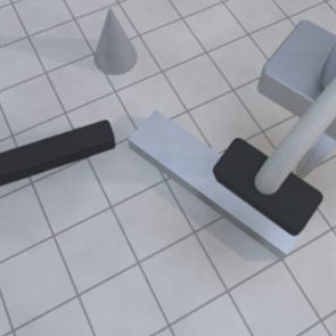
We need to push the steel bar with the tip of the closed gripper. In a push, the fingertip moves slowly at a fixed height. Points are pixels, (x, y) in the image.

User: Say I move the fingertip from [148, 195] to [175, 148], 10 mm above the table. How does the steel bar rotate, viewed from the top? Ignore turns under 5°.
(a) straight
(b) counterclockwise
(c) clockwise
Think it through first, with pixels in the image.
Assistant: In the image, it goes mostly up.
The center of mass is at [214, 180].
The push's line passes left of the center of mass.
Pushing up, left of the center of mass, turns it clockwise.
Answer: c
